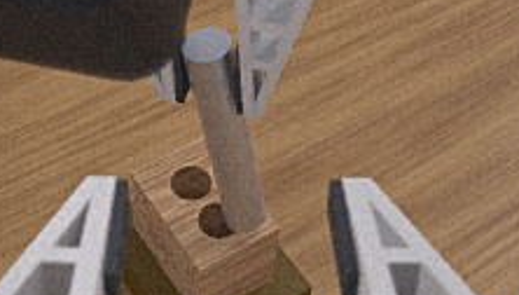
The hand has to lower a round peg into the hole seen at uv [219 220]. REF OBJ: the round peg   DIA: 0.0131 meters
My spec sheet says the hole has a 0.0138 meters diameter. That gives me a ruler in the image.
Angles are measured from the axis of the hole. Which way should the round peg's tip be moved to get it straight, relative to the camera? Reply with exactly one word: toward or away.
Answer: away

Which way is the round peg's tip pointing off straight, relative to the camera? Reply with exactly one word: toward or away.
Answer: toward

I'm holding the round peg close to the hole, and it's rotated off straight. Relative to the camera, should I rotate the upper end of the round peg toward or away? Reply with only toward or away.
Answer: toward

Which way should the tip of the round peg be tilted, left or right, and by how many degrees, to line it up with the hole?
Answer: Left, 11 degrees

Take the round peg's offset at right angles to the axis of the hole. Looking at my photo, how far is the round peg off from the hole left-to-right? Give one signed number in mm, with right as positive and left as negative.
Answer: +8.3 mm
